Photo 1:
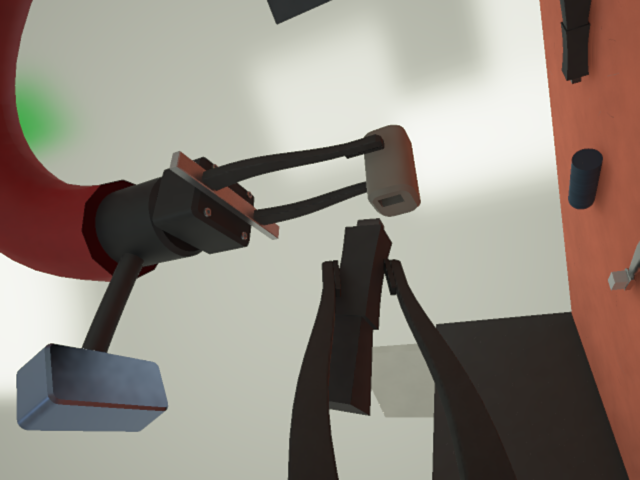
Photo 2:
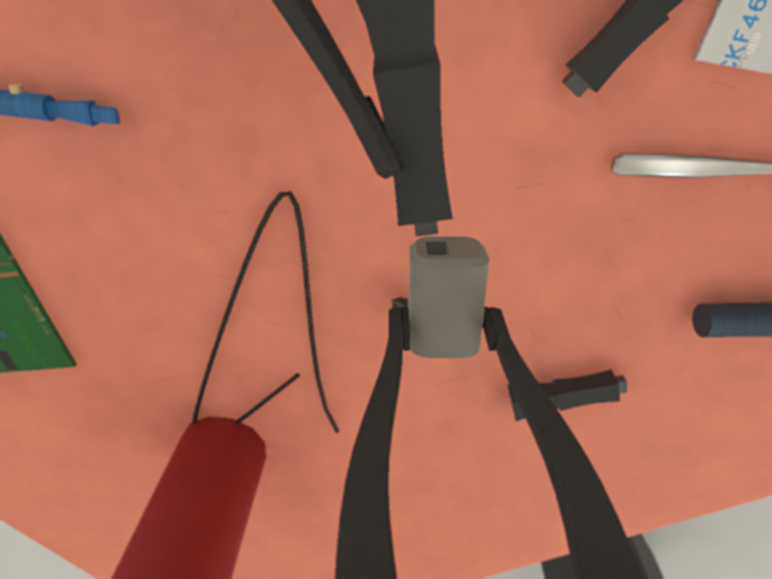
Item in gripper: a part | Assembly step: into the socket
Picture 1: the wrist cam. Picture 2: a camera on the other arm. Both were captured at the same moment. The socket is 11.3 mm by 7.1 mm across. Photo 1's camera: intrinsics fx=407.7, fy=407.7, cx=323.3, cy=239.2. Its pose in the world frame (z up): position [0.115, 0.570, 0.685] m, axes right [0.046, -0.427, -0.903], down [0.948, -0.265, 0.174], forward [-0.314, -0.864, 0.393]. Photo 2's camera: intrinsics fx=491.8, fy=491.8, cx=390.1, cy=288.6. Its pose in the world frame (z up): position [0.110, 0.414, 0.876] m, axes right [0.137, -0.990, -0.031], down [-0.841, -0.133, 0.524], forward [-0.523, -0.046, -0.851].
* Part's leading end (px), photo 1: (371, 222)
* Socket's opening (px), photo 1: (391, 200)
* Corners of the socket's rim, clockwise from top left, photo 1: (377, 200), (400, 194), (404, 201), (382, 207)
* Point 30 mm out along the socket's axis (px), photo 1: (397, 258)
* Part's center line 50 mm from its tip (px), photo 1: (351, 325)
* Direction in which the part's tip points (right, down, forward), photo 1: [0.21, -0.85, 0.48]
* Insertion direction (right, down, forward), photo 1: [-0.03, -0.89, 0.45]
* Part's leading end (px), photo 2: (426, 225)
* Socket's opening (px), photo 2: (437, 248)
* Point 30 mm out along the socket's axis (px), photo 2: (441, 157)
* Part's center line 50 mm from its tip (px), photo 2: (404, 51)
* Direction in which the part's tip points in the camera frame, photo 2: [0.15, 0.76, 0.64]
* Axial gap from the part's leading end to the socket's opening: 12 mm
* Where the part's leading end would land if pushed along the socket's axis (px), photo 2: (424, 260)
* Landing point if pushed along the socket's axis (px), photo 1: (369, 201)

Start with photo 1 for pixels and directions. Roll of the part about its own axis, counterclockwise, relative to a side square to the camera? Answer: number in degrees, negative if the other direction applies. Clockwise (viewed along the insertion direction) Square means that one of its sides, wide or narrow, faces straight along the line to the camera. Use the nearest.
26

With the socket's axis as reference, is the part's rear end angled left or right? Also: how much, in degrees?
Left, 13°

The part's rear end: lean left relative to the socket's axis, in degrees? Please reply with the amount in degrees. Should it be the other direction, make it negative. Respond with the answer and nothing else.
13

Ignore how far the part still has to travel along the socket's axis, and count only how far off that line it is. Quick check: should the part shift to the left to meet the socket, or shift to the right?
It should shift to the right.

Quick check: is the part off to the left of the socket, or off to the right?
It's off to the left.

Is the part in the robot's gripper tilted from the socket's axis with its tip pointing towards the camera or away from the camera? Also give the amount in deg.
Away, 5°

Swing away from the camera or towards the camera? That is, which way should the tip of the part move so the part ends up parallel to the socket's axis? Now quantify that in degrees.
Towards, 5°

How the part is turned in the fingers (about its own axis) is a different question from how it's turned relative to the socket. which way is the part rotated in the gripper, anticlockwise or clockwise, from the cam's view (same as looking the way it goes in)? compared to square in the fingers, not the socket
anticlockwise

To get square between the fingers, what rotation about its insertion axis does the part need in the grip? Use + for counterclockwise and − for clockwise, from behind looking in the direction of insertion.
-27°

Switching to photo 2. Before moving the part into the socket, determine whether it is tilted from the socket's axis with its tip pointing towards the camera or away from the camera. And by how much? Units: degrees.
Away, 12°

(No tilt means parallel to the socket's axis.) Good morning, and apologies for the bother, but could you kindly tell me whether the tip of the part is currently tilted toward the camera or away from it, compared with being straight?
Away
